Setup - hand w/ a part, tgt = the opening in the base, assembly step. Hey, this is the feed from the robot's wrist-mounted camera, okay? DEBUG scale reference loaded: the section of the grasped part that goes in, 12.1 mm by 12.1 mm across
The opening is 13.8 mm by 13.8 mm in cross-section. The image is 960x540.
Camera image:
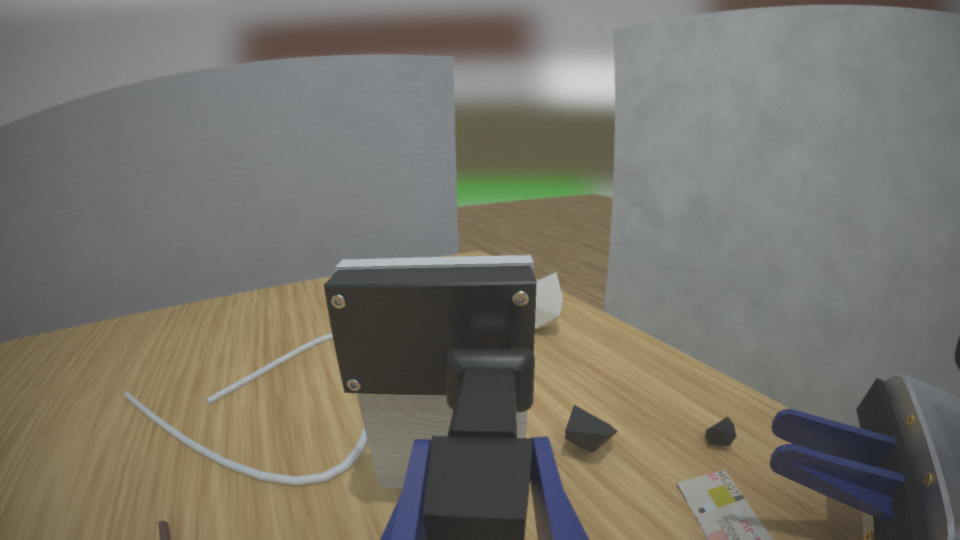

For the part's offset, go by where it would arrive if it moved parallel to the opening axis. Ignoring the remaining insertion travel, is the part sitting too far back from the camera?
No.
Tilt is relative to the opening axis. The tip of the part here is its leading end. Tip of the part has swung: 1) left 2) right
2
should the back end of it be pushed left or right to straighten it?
right
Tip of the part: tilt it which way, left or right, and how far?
4° to the left
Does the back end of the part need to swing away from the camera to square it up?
Yes
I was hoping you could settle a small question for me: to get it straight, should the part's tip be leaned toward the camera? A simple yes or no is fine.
Yes
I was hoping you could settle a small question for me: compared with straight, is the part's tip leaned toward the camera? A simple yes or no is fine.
No
